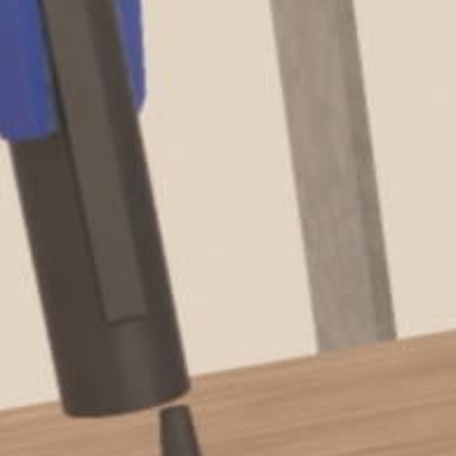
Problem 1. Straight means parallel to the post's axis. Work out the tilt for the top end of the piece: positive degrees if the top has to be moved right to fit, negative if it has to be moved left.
+3°

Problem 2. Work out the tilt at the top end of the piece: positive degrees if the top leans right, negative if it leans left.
-3°

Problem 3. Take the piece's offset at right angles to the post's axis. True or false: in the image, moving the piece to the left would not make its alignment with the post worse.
False

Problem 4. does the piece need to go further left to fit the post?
no

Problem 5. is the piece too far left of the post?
yes

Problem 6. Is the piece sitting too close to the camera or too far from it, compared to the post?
Too far

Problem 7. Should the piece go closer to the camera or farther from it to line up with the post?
Closer
